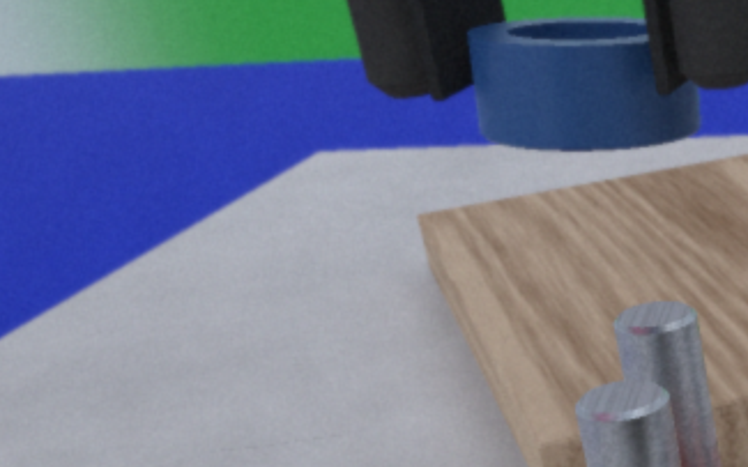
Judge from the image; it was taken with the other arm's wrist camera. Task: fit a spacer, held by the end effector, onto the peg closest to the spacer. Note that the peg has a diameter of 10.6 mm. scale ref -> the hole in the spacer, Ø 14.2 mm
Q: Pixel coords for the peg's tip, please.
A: (621, 396)

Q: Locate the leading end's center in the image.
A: (591, 130)

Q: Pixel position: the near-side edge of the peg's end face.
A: (623, 412)

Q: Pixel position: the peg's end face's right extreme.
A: (662, 389)

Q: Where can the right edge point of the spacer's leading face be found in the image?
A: (700, 127)

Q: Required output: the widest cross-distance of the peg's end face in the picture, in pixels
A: 83 px

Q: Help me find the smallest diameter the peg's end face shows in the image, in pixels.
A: 31 px

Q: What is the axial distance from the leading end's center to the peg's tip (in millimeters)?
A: 29.6 mm

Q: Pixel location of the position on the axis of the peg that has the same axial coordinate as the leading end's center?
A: (568, 124)

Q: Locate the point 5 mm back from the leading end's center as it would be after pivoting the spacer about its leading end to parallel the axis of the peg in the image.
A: (582, 78)

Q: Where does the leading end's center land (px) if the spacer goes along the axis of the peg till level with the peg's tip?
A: (642, 406)

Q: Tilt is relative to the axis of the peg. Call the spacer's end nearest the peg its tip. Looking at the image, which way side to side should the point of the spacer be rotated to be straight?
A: Right

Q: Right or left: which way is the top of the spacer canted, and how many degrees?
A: Right, 5.5 degrees

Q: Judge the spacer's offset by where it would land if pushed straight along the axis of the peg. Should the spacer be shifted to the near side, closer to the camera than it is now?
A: No

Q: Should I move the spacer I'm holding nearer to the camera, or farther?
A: I should move it farther.

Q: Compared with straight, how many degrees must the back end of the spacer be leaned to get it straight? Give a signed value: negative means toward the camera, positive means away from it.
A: -2.8°

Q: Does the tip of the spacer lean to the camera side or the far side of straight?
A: It leans to the camera side, by 2.8°.
